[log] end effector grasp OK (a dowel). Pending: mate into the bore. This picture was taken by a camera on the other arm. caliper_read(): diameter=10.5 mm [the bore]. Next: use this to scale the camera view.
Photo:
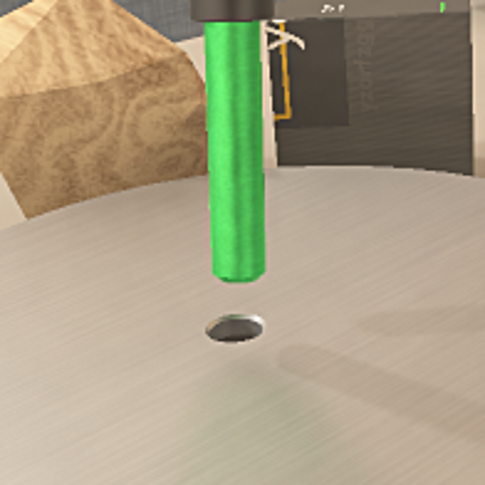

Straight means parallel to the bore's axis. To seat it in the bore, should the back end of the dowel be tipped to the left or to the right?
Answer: left
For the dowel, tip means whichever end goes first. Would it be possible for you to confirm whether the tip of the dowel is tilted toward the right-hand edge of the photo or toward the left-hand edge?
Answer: It is tilted toward the left-hand edge.
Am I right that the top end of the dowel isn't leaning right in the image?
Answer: No
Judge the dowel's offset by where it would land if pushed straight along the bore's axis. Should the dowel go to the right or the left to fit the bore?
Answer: It should go to the left.
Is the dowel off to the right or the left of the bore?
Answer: It's off to the right.
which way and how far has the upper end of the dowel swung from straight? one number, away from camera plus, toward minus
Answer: +10°
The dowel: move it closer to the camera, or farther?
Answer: Farther
